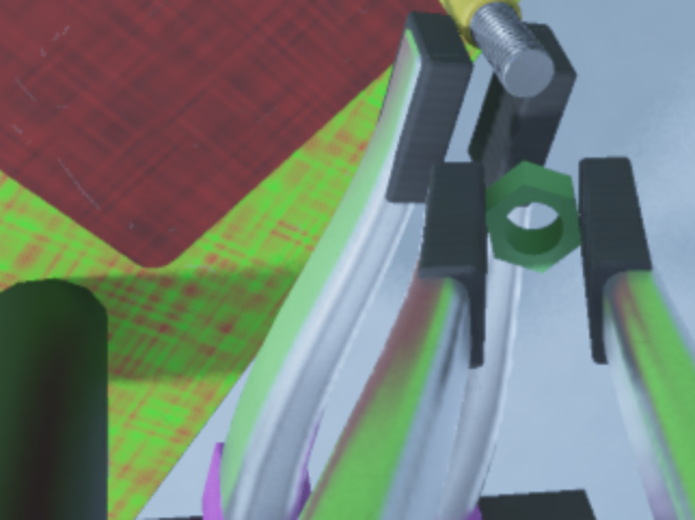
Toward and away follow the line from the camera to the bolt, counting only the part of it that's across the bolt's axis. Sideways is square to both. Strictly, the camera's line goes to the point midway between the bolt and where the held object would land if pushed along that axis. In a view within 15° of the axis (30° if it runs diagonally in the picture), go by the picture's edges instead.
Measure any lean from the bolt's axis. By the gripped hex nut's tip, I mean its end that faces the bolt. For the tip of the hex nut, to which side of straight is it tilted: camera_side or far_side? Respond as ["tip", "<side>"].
["tip", "far_side"]
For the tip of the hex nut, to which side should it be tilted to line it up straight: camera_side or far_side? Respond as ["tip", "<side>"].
["tip", "camera_side"]
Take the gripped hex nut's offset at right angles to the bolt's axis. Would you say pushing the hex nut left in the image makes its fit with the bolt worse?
Yes
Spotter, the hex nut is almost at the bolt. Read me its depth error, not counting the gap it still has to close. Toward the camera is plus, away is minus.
-17.7 mm
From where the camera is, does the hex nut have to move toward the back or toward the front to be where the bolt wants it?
front
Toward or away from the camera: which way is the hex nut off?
Away from the camera
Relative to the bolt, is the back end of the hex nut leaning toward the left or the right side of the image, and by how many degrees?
Toward the left side, 14 degrees
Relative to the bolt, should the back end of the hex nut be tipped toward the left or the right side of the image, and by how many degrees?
Toward the right side, 14 degrees
